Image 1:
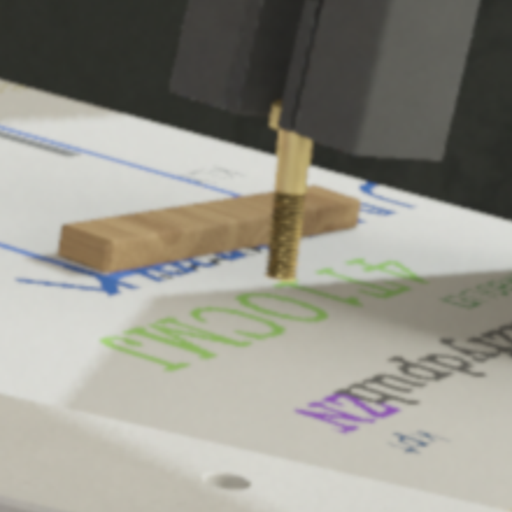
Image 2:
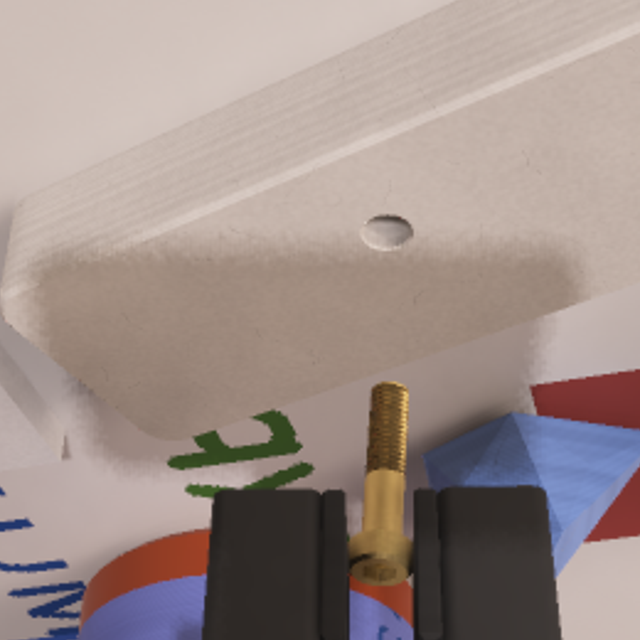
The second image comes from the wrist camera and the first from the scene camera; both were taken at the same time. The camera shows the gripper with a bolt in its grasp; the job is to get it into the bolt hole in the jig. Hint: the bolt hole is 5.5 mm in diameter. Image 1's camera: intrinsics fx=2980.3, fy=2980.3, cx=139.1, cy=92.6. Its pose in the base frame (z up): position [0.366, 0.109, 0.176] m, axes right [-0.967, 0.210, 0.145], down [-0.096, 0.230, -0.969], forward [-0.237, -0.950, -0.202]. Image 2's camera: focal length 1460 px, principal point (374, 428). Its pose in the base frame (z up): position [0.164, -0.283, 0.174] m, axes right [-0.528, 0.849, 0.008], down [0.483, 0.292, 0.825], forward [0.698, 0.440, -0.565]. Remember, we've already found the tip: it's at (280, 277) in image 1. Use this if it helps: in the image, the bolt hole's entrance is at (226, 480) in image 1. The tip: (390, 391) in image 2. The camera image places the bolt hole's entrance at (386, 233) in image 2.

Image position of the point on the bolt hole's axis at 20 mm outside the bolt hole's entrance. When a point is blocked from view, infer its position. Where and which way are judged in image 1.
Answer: (252, 320)
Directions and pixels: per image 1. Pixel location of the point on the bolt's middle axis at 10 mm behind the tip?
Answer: (289, 194)
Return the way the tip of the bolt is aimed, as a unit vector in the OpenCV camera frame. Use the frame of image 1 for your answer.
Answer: [-0.10, 0.98, 0.16]
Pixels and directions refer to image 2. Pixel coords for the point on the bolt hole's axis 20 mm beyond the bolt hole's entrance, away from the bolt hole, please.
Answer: (389, 374)
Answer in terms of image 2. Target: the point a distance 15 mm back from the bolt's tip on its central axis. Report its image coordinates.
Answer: (382, 518)
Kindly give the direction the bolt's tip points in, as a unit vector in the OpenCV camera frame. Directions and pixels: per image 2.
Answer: [0.05, -0.83, 0.56]
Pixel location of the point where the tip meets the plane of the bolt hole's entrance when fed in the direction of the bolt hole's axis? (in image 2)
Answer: (386, 210)
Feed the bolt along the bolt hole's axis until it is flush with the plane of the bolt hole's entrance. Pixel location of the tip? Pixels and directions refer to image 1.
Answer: (248, 476)
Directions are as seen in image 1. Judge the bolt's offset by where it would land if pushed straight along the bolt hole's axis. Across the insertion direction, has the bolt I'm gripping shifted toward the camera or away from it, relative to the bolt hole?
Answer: It has shifted away from the camera.
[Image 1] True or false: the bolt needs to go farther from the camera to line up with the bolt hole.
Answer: False
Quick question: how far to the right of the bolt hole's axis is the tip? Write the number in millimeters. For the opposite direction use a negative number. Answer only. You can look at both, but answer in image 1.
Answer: 2.5
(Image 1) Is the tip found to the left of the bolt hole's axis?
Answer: No
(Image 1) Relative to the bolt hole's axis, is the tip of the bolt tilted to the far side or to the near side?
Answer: Near side
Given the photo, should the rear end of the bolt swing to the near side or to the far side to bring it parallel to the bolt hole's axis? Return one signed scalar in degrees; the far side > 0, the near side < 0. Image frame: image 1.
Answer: -2
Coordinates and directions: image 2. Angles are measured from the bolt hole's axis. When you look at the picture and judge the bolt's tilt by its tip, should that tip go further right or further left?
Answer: The tip should go further left.
